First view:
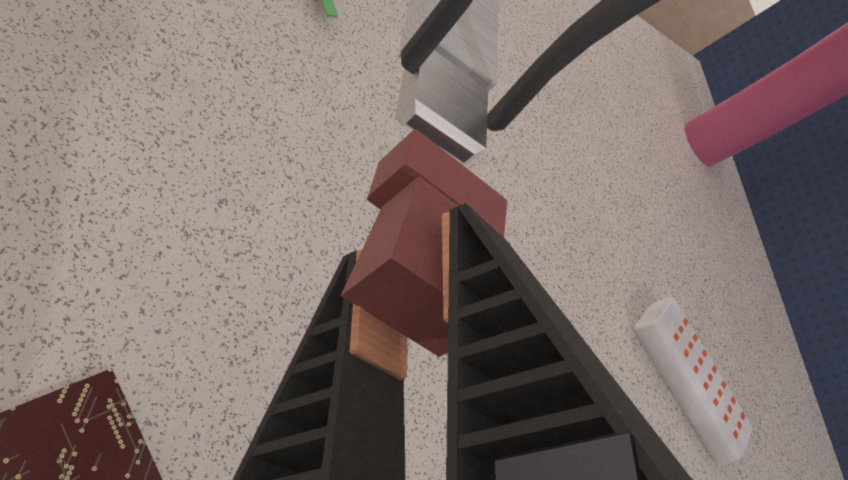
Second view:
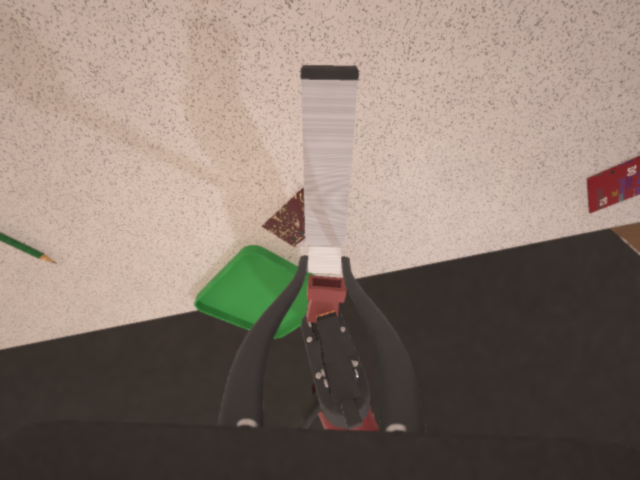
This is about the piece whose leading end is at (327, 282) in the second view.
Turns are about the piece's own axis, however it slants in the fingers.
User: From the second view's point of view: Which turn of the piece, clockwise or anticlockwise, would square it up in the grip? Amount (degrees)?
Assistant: anticlockwise, 15°
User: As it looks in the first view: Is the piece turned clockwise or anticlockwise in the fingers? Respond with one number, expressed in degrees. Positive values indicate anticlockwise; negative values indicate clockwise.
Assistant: 15
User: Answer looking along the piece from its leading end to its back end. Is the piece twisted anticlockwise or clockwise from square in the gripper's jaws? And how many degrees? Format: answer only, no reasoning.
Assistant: clockwise, 15°
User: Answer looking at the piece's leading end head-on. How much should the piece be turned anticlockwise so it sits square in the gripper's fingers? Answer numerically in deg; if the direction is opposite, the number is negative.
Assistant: 15
